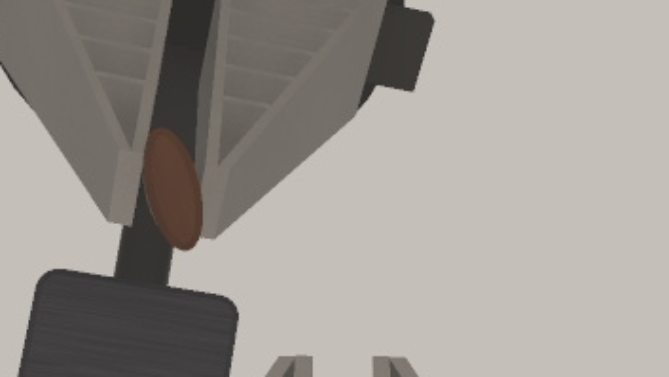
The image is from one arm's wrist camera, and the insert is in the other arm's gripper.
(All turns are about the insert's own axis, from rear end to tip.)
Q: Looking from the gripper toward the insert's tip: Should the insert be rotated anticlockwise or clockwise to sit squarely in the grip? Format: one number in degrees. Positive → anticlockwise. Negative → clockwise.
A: 23
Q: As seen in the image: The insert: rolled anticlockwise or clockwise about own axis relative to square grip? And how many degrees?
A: 23 deg anticlockwise
